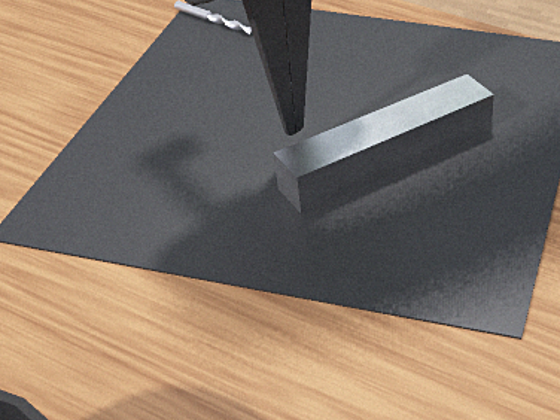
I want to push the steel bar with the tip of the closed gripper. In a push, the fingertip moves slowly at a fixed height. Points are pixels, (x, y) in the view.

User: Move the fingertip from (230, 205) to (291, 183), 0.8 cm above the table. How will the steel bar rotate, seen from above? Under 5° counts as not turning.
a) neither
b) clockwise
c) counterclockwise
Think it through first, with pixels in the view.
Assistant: In the view, it goes mostly right.
The center of mass is at (388, 140). Projected to the push's height, it's at (388, 148).
The push's line passes through the center of mass.
Pushing right, through the center of mass, slides it with almost no turn.
Answer: a
